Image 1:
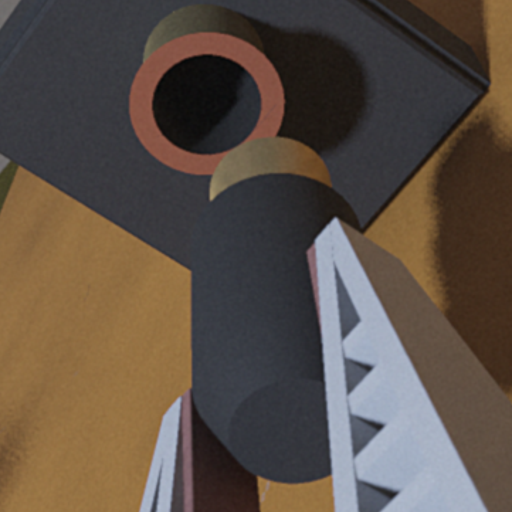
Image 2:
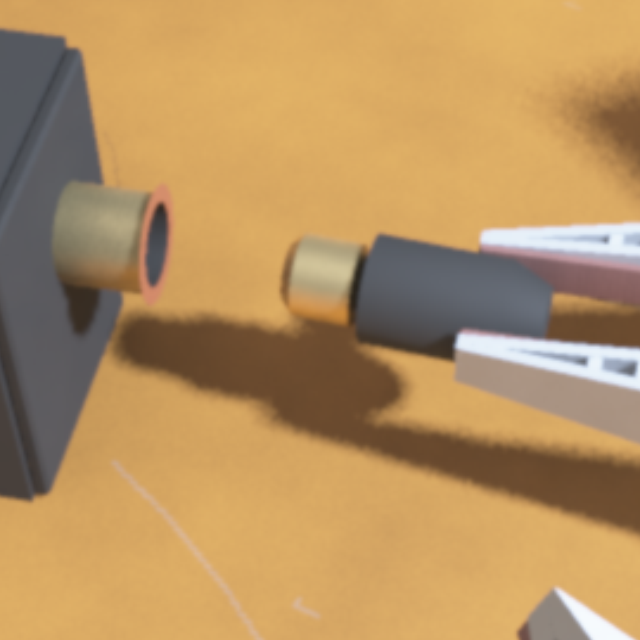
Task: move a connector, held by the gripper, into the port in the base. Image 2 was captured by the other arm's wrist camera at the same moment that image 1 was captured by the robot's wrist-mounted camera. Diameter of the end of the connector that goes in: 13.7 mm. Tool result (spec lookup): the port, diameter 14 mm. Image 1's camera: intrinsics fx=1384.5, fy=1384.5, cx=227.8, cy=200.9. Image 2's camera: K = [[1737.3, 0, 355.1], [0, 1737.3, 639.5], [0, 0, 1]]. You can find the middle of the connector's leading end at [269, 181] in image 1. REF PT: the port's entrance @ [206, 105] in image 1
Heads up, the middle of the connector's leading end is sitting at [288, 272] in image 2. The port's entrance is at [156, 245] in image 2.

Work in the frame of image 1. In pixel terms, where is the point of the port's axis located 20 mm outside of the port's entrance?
[211, 175]

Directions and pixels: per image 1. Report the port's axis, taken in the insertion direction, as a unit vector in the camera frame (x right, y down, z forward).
[-0.04, -0.46, 0.89]

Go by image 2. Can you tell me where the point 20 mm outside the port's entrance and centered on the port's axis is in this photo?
[275, 261]

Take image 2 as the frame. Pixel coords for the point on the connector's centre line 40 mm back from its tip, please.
[523, 319]

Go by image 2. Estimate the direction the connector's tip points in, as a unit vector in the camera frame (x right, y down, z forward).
[-0.97, -0.22, 0.13]

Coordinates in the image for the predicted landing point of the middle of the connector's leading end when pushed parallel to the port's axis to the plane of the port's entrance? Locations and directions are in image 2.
[166, 254]

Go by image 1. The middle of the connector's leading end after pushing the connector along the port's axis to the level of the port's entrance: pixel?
[259, 107]

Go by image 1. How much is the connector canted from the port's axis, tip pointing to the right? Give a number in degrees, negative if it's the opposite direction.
1.0

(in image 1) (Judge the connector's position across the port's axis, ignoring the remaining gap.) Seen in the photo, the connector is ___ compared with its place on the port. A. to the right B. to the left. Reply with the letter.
A

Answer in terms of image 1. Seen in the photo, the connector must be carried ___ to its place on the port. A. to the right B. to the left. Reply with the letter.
B

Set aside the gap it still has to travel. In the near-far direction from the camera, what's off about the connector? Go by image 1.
It's too far from the camera.

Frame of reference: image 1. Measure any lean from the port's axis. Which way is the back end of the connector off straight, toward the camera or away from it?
Away from the camera, by 3.2°.

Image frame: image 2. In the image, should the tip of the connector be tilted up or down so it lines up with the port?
down

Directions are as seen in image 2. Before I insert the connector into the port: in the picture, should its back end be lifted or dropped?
Lifted

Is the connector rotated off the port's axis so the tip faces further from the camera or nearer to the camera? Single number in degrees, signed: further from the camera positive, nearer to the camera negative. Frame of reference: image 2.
1.1

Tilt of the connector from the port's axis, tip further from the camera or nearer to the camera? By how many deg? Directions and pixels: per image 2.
further, 1.1 deg
